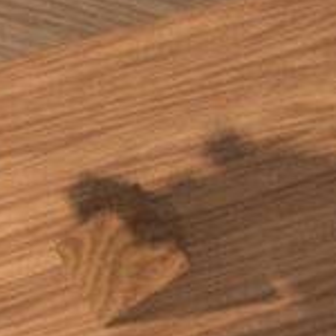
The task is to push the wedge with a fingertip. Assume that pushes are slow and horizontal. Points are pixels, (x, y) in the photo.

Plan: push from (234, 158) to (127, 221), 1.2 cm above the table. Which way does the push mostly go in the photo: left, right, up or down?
left

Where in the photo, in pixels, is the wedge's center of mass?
(133, 248)

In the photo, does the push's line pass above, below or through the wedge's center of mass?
Above it

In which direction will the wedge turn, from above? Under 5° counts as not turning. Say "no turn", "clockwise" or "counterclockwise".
counterclockwise
